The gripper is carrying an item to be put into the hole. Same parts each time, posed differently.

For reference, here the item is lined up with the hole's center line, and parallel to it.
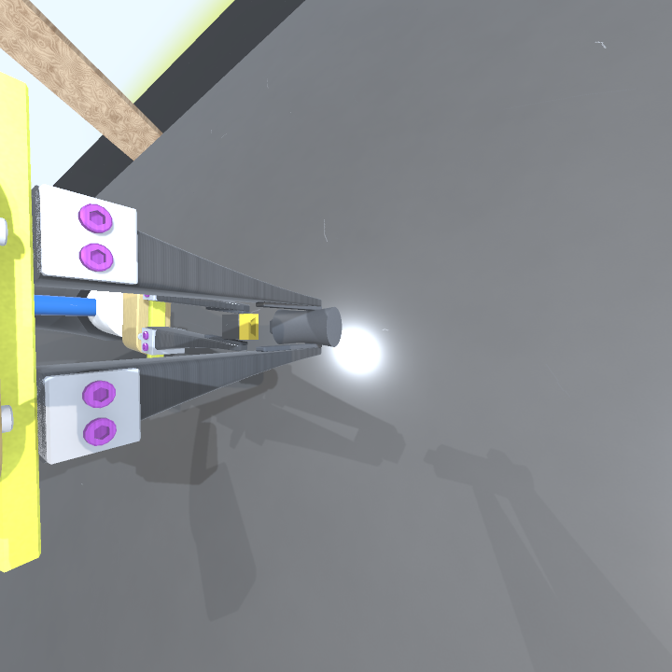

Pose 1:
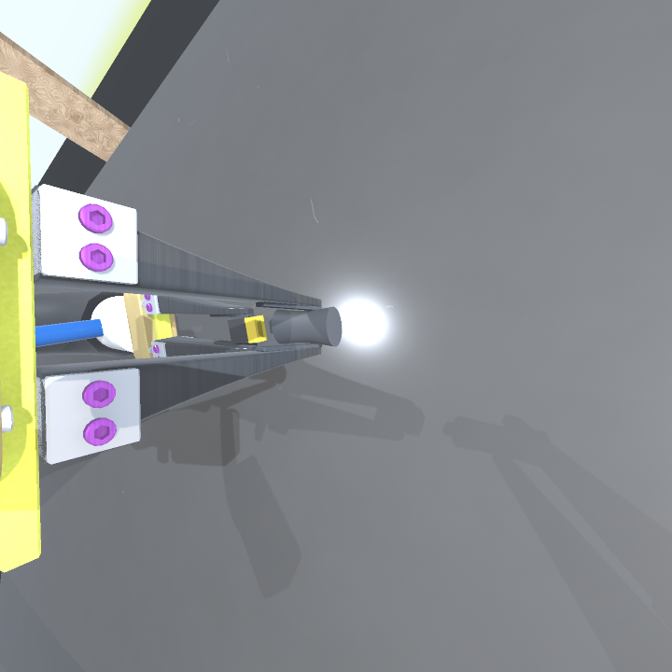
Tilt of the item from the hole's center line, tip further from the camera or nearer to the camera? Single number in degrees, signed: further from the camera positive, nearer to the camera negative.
-1
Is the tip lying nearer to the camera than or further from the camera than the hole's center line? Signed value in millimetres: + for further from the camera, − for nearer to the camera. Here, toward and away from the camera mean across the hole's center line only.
-2.7
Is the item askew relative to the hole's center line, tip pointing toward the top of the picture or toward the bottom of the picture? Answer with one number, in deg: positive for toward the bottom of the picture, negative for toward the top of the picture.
-4
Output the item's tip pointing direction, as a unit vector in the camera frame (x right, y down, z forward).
[-0.80, -0.02, 0.60]
